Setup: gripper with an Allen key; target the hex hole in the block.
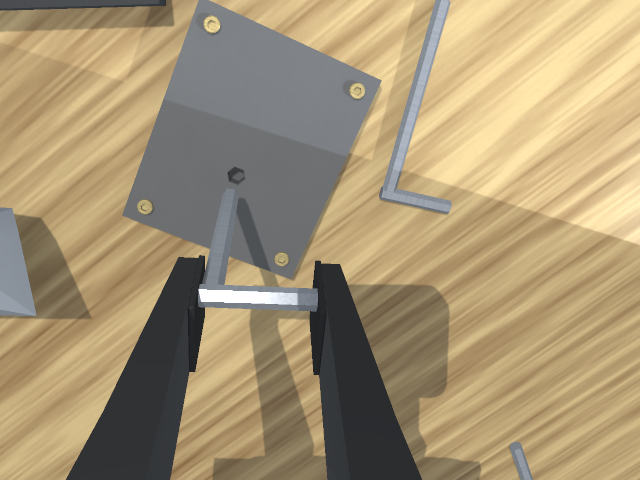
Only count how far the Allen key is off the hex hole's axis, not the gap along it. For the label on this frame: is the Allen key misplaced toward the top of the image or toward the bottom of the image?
Bottom

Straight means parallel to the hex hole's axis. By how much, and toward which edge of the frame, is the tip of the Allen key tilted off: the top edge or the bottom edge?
5° toward the top edge

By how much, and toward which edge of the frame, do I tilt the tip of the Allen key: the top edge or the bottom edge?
5° toward the bottom edge

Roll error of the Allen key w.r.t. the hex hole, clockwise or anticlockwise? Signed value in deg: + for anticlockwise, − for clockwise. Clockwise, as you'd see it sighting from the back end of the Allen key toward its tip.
+20

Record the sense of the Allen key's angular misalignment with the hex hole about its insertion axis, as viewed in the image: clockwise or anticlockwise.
anticlockwise

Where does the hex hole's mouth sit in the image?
[236, 176]

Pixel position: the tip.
[230, 195]

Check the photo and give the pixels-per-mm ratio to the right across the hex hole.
3.4

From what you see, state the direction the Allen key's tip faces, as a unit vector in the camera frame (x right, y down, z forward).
[-0.07, -0.40, 0.91]

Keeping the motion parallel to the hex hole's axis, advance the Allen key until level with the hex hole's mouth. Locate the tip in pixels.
[233, 185]
